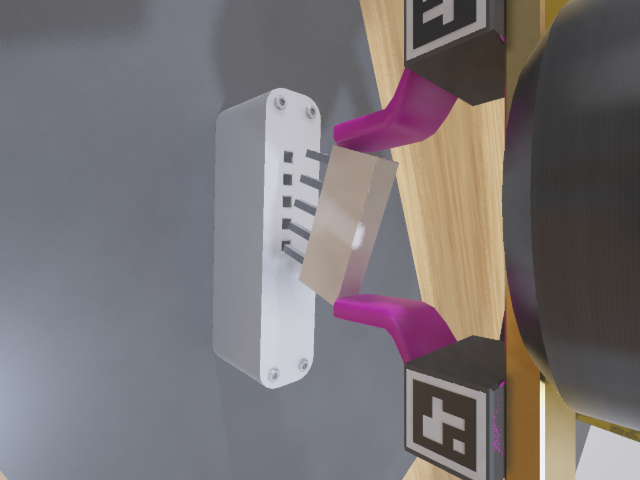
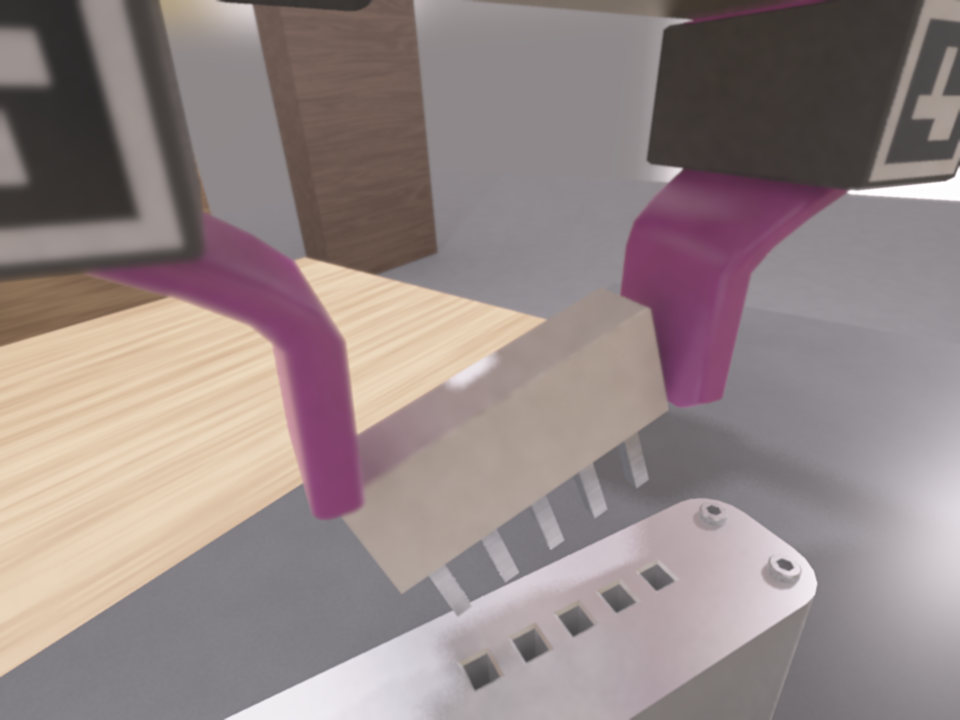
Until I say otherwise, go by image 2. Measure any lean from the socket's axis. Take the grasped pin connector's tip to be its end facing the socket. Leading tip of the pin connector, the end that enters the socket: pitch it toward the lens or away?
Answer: Toward the lens

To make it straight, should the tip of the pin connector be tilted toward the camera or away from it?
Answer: The tip should be tilted 10° toward the camera.

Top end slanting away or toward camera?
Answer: toward

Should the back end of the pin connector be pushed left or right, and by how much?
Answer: Right, 14°

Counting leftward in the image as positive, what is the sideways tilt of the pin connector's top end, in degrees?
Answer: 14°

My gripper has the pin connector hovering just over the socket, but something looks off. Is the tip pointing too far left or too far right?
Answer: Too far right.

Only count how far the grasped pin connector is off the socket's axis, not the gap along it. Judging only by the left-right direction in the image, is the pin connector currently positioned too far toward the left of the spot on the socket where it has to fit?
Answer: Yes

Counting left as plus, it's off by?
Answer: 3.6 mm

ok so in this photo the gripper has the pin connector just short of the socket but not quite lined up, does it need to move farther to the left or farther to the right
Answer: farther to the right

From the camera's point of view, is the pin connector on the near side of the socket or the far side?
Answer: The far side.

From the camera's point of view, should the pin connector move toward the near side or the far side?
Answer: Toward the near side.

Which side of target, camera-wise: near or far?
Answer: Far.
